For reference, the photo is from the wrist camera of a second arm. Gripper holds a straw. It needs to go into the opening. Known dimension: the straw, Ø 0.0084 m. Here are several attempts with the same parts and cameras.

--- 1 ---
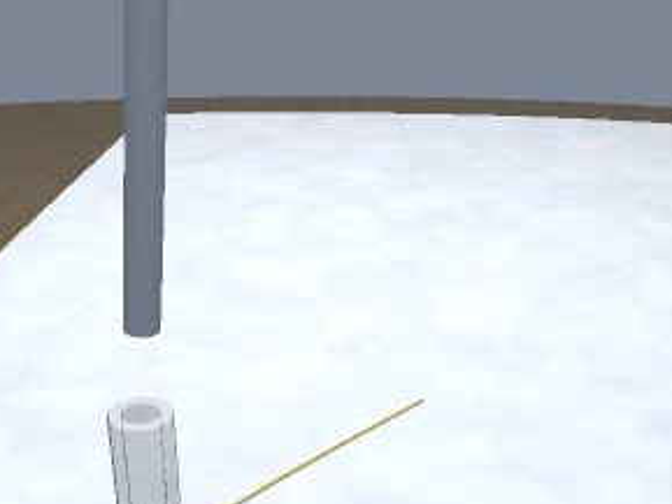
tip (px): (141, 328)
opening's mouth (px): (140, 413)

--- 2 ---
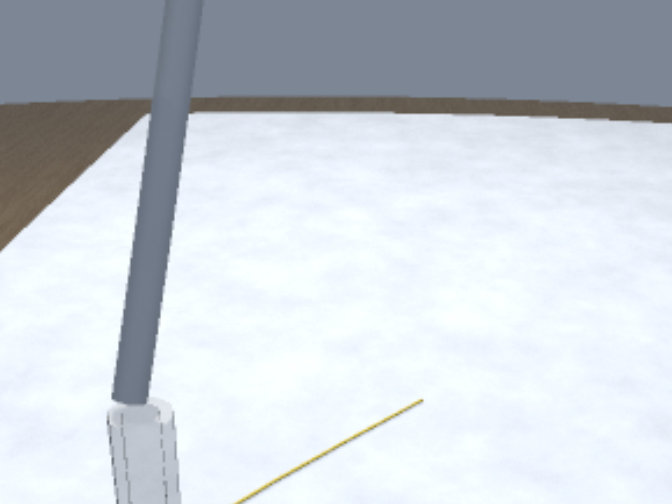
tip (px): (129, 399)
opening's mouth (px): (140, 413)

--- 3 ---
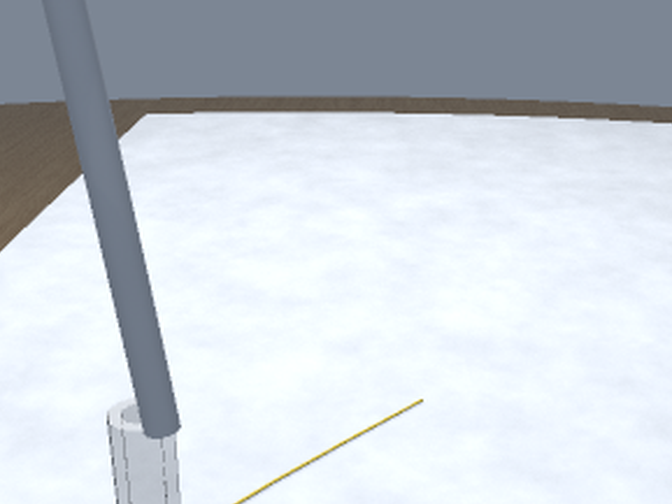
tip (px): (162, 429)
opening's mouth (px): (140, 413)

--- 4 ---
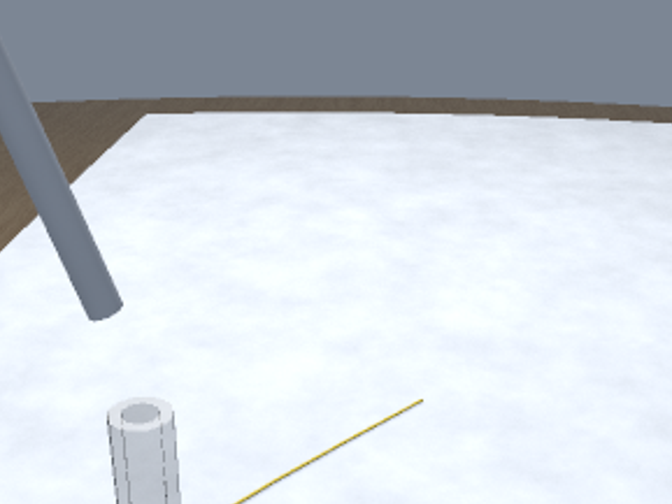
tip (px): (105, 310)
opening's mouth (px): (140, 413)

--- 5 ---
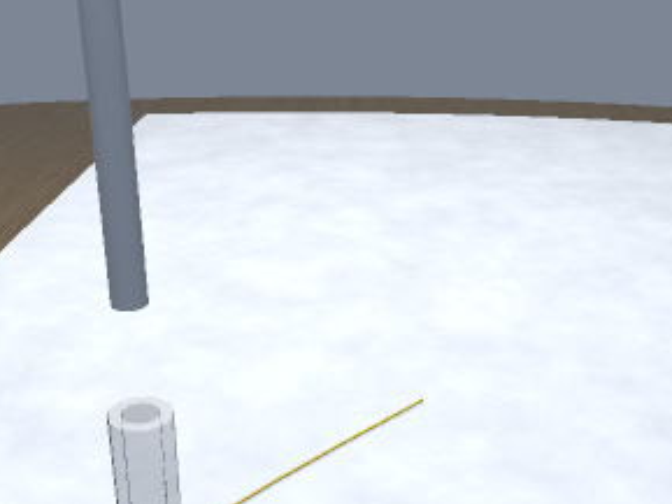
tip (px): (129, 303)
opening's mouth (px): (140, 413)

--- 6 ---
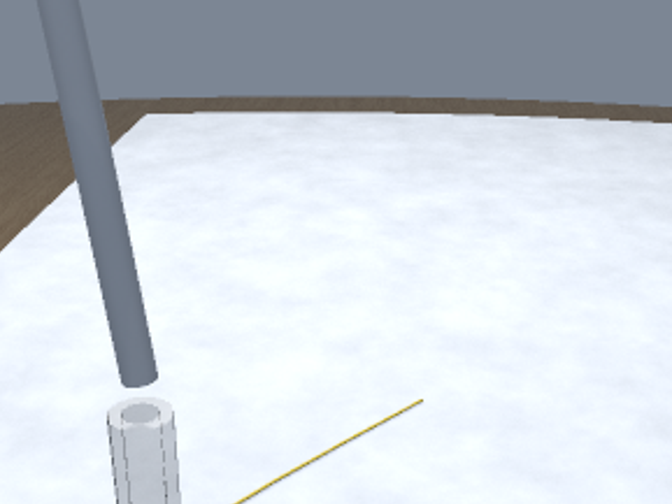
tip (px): (139, 379)
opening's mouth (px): (140, 413)

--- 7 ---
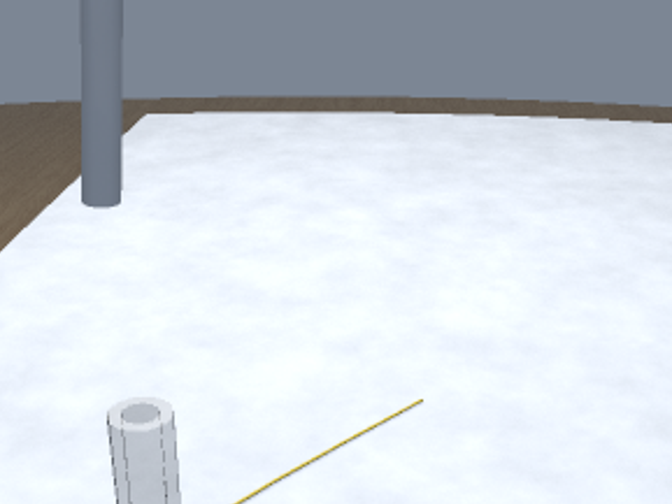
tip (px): (101, 201)
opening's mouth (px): (140, 413)

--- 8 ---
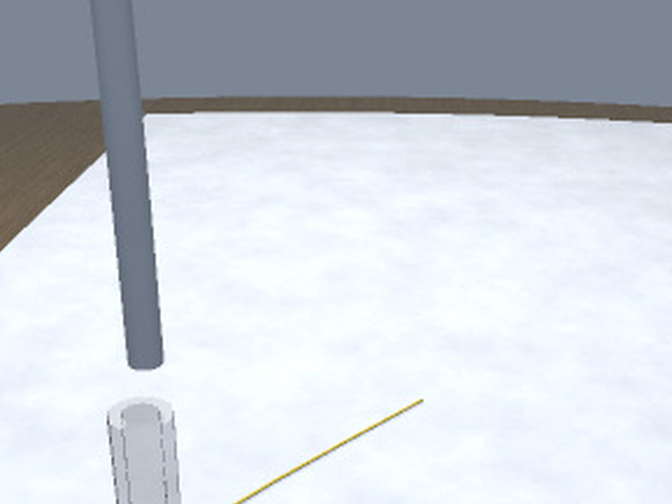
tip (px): (145, 362)
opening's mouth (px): (140, 413)
